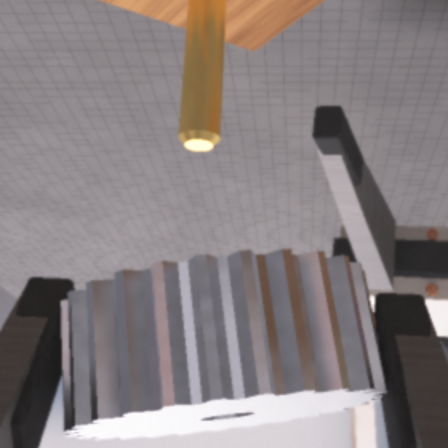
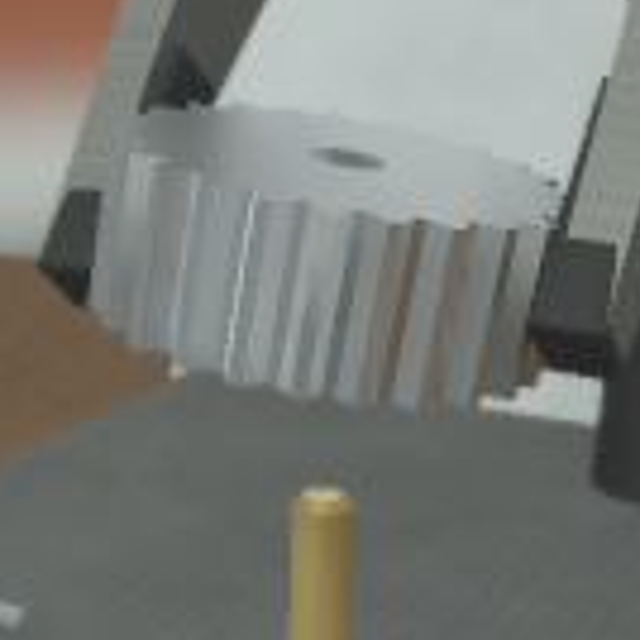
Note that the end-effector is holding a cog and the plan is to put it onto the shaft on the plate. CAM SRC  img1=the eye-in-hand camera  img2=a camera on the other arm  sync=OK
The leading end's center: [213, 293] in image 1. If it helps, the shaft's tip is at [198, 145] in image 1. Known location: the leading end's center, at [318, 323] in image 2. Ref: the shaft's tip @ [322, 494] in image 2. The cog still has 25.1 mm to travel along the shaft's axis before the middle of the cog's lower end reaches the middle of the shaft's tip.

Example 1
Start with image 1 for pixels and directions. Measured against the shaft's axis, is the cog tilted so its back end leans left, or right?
right
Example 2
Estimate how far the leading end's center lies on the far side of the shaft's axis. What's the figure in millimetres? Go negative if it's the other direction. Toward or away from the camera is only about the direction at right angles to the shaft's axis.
9.1
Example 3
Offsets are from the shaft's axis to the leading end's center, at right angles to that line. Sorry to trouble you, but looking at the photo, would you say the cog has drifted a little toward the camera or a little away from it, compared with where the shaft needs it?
away
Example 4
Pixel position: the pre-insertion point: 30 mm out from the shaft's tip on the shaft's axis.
[189, 308]
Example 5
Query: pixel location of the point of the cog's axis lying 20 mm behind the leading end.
[227, 412]
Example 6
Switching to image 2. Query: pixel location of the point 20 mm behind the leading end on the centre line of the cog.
[347, 164]
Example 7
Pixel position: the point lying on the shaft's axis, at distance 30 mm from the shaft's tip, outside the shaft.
[329, 268]
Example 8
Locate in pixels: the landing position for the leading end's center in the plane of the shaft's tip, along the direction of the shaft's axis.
[313, 519]
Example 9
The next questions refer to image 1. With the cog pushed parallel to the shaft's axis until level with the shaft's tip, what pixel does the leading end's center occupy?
[219, 164]
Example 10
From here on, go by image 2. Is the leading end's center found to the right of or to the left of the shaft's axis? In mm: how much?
left, 1.1 mm
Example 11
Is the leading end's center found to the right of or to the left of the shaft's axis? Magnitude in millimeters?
left, 1.1 mm
